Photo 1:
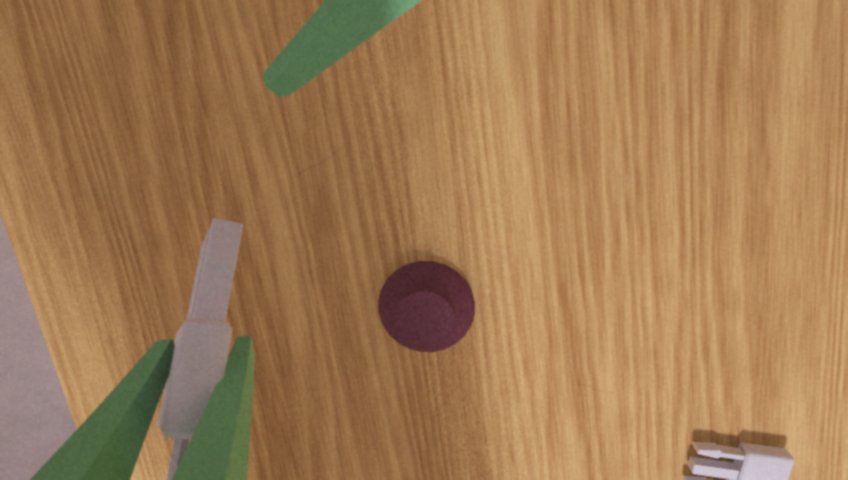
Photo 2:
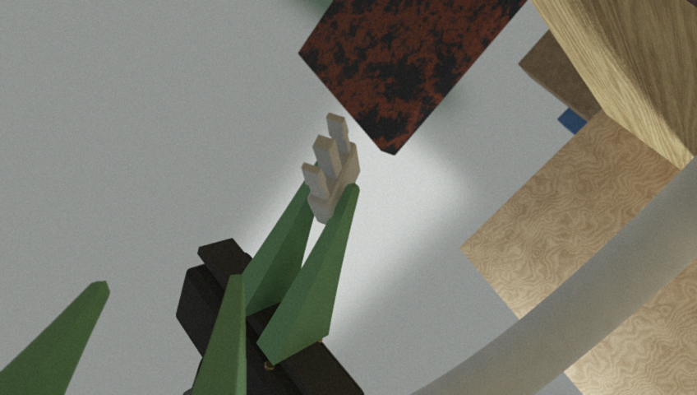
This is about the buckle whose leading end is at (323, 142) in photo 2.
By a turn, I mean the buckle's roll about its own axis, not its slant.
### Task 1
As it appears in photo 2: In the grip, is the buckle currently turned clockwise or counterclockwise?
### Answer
Counterclockwise

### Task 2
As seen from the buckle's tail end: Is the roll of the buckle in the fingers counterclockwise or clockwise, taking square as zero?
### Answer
Clockwise

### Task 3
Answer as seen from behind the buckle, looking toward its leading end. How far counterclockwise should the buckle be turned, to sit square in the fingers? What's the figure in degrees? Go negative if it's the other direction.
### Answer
+25

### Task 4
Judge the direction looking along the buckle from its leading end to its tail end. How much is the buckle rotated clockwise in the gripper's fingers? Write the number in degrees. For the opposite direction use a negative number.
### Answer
-25
